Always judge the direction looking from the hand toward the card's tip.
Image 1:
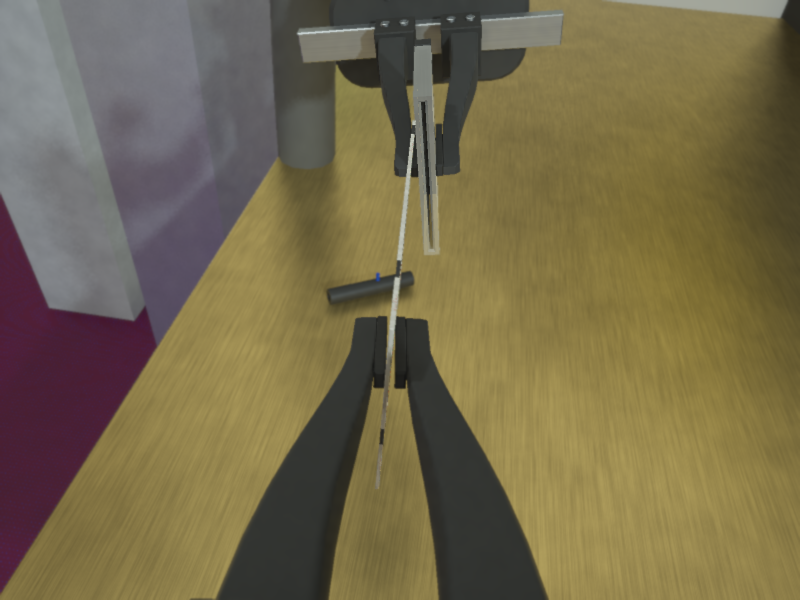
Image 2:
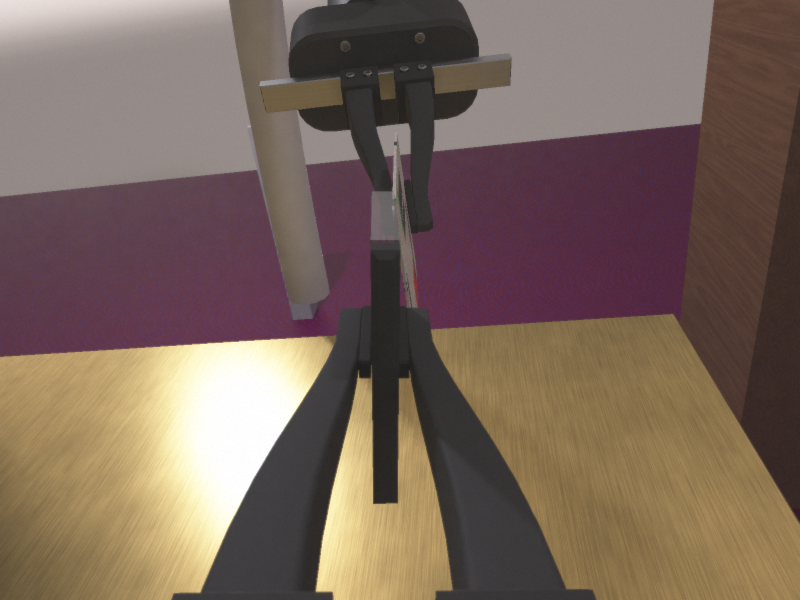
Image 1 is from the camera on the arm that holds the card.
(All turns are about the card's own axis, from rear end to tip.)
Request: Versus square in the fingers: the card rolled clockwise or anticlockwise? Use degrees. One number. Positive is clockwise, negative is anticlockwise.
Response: 3
